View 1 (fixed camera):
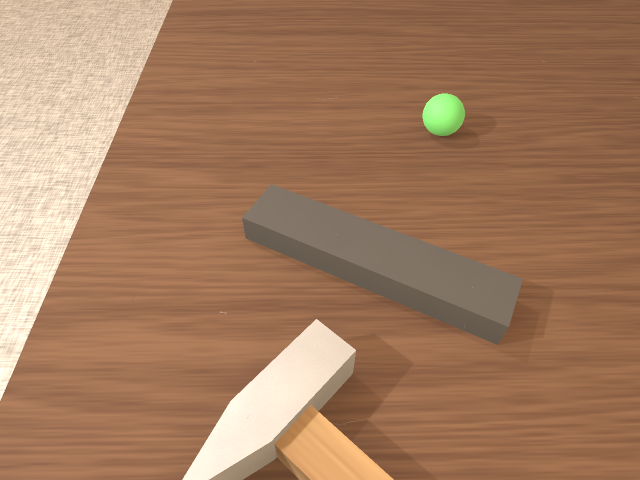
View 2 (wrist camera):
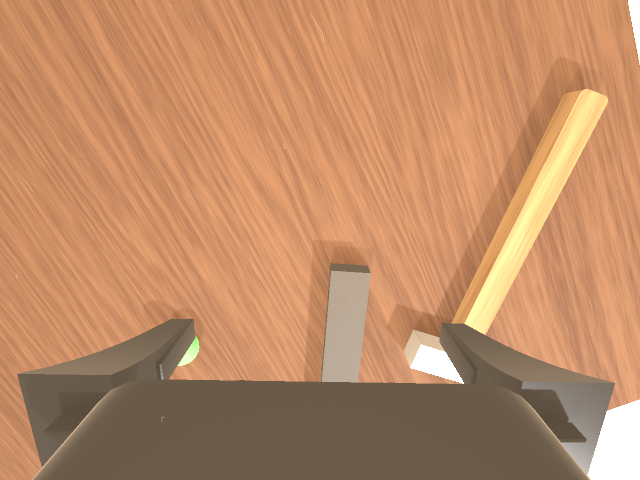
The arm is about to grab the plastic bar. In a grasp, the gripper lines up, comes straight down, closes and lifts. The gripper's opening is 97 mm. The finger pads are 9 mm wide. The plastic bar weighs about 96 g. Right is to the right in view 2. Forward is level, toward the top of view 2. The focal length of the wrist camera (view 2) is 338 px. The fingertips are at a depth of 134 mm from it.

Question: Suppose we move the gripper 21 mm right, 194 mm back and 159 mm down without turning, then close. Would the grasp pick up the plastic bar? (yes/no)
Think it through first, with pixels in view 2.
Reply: Open fingertips: (292, 417) and (388, 418)
Their height above the table: 13 mm
Way in: clear.
The fingers overlap it by 6 mm from their tips.
Width at the pads: 33 mm
Once gripped, the pads press on it head-on.
Weight: about 96 g
Center of mass: (342, 347), 79 mm horizontally from the middle of where it's gripped
The pads can hold that.
Answer: yes

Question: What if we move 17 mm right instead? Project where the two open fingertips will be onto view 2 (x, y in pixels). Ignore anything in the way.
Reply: (238, 328) and (483, 332)

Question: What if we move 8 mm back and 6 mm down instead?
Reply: (202, 338) and (433, 341)

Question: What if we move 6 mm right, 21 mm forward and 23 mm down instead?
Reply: (222, 259) and (441, 262)

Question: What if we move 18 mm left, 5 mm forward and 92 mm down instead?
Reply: (217, 247) and (365, 250)
